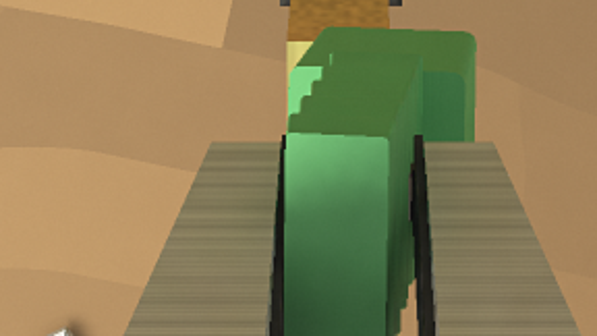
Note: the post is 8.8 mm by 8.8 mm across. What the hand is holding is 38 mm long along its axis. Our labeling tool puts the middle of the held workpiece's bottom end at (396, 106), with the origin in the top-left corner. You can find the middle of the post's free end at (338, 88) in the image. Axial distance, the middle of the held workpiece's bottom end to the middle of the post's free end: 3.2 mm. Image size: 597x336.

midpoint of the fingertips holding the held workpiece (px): (352, 177)
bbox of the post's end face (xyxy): [286, 41, 390, 134]
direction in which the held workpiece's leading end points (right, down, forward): [0.12, -0.04, 0.99]
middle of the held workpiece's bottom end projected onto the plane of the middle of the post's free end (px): (395, 88)
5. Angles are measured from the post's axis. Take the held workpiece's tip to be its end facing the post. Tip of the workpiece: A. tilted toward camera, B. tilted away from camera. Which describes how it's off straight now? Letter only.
B
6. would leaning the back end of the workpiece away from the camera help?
yes
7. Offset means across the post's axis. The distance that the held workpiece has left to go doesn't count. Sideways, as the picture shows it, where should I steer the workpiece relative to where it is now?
Further left
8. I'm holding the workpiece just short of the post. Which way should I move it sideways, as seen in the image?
Left.
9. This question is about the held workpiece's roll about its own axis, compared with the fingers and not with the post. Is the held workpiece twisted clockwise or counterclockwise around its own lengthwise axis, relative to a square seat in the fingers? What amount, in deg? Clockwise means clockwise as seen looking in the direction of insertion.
clockwise, 1 deg
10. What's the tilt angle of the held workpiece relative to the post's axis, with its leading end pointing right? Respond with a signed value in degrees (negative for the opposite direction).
7
